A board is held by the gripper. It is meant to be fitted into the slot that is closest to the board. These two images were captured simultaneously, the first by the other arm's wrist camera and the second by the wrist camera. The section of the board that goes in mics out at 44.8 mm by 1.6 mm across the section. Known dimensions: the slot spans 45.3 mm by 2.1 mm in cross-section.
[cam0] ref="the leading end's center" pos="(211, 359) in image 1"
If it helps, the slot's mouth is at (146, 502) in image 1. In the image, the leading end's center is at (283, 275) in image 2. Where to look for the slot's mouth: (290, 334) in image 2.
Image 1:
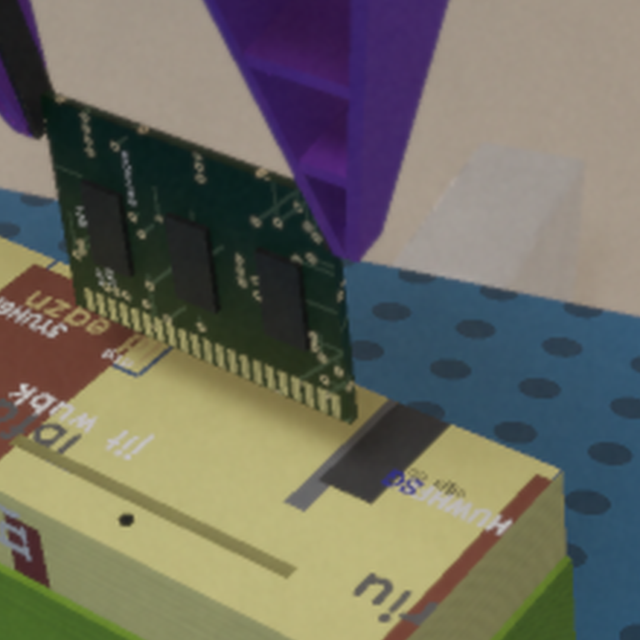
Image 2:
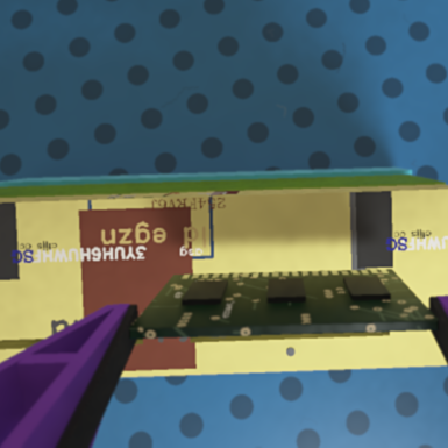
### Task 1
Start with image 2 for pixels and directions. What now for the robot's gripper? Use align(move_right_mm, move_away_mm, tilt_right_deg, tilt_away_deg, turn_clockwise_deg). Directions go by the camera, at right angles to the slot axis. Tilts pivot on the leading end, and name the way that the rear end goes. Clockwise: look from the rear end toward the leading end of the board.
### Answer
align(0.9, 16.2, 0, 0, 0)
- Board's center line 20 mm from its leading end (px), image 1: (193, 231)
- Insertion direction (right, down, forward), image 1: [0.12, 0.85, 0.51]
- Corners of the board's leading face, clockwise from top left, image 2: (175, 274), (390, 268), (390, 276), (175, 282)
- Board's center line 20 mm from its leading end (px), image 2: (284, 303)
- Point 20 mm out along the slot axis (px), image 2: (291, 370)
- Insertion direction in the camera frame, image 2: [-0.02, -0.04, 1.00]
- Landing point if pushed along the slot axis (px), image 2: (283, 263)
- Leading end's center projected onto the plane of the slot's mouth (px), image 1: (220, 426)
